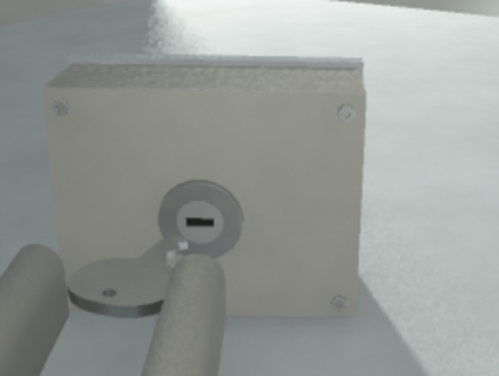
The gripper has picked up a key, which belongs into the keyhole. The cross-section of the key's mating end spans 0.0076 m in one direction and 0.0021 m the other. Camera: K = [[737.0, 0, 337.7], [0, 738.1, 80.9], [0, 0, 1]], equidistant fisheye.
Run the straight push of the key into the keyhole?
Not yet. Tilt the key's rear end 16.2° to the right, pivoting on its leading end. Shift the key 4 mm to the right and 4 mm nearer to the camera. Then push it straight in.
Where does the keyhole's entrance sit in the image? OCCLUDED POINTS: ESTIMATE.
[200, 222]
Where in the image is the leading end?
[180, 239]
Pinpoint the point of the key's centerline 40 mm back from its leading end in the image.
[113, 295]
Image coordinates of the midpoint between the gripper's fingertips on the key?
[120, 291]
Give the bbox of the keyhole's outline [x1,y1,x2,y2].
[185, 217, 214, 227]
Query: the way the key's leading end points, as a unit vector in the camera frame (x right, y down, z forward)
[0.20, -0.14, 0.97]
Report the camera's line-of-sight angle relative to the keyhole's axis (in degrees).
26.5°
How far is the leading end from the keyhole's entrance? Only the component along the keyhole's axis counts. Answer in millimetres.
7 mm
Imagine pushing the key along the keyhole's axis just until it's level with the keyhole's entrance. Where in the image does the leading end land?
[183, 229]
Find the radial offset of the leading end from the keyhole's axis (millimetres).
6 mm
